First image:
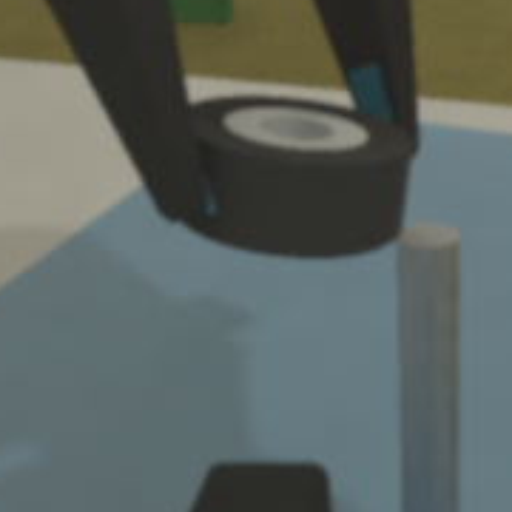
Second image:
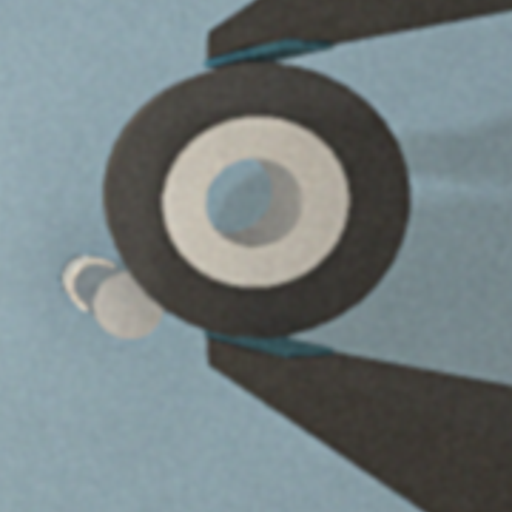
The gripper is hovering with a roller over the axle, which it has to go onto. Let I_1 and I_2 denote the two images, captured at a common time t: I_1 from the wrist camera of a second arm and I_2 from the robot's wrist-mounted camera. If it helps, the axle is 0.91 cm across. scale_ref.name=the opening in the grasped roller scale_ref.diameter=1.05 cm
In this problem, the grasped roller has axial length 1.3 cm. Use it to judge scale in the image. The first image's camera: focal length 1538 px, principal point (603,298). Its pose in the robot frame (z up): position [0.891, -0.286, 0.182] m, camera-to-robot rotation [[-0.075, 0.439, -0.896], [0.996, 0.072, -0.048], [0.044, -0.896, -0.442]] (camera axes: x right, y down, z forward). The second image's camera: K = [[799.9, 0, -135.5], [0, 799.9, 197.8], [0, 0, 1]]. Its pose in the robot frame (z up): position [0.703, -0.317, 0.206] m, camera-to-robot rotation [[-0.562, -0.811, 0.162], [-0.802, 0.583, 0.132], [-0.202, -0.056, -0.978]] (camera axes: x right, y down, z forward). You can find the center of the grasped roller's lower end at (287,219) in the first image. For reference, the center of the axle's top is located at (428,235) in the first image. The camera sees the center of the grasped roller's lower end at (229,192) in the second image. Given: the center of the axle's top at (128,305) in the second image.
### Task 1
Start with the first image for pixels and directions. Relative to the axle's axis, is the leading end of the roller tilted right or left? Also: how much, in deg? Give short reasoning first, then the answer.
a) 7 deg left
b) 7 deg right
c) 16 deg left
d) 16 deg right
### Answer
Leading end at (287,219)
10 mm back along its center line: (294,152)
If it were straight, that would be at (284,153)
The difference has a component of 9.7 px right
At about 7.32 px/mm, that's 9.7 / 7.32 = 1.3 mm
Its back end leans asin(1.3 / 10) = 7° that way, so its leading end points left
So: a

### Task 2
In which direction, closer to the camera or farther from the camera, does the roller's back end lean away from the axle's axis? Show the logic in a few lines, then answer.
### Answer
If it were straight, the roller would be seen about 67° from end-on
It's seen about 71° from end-on
Its back end leans 71 - 67 = 4° farther from the camera, so its leading end points closer to the camera
So: Farther

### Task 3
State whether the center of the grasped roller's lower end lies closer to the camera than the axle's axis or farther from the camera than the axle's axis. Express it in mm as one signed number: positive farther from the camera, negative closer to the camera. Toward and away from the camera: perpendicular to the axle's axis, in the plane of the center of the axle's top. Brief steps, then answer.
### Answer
Leading end at (287,219), axle at (428,235)
Gap along the axis ≈ 3.3 mm
Pushed straight on, it lands at (288,240)
Its miss has a component of 2.3 px closer to the camera
Scale that way ≈ 2.84 px/mm
Offset = 2.3 / 2.84 = 0.8 mm
So: -0.8

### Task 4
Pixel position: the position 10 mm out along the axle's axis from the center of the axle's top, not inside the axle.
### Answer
(427,170)

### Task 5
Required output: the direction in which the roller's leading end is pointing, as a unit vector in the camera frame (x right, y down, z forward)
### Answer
[-0.16, 0.92, 0.35]

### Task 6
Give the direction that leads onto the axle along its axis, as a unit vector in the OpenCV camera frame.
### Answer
[-0.04, 0.90, 0.44]

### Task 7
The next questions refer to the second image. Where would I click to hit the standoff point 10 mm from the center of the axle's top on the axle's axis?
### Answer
(137,311)

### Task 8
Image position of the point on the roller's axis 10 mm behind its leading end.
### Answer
(246,199)

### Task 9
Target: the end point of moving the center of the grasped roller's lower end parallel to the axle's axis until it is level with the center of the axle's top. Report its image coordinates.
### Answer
(223,194)
